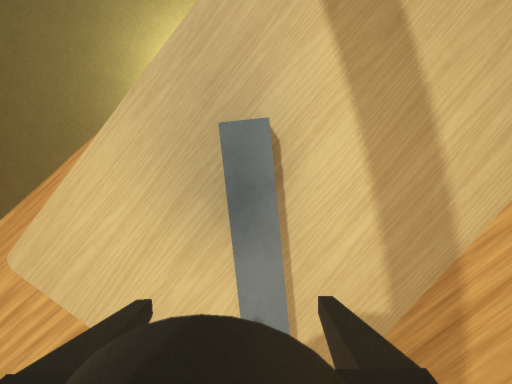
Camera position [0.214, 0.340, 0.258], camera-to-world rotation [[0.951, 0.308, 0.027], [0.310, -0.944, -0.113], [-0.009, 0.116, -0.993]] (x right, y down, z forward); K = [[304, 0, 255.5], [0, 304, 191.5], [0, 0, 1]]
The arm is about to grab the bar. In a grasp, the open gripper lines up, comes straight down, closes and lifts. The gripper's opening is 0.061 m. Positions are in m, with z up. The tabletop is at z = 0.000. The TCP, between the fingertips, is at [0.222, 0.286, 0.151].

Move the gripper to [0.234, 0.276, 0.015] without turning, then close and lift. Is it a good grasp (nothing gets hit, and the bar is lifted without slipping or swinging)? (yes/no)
yes

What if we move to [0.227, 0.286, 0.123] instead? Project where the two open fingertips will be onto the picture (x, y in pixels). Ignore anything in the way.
[183, 280] and [315, 277]

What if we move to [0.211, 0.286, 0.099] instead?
[165, 253] and [278, 251]

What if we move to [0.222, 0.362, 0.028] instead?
[237, 133] and [319, 131]
